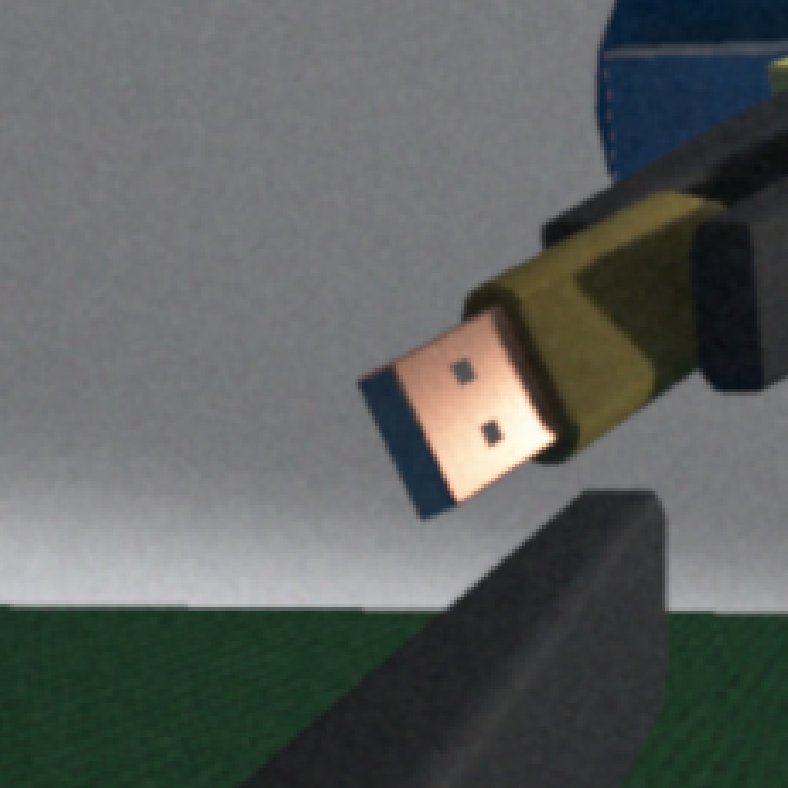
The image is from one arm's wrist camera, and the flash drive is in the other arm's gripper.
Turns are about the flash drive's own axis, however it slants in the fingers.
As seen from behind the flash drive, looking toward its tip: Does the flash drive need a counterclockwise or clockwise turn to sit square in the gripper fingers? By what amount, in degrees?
22.8 degrees counterclockwise
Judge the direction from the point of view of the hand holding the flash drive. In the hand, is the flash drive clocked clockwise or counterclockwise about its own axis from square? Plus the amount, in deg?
22.8 degrees clockwise
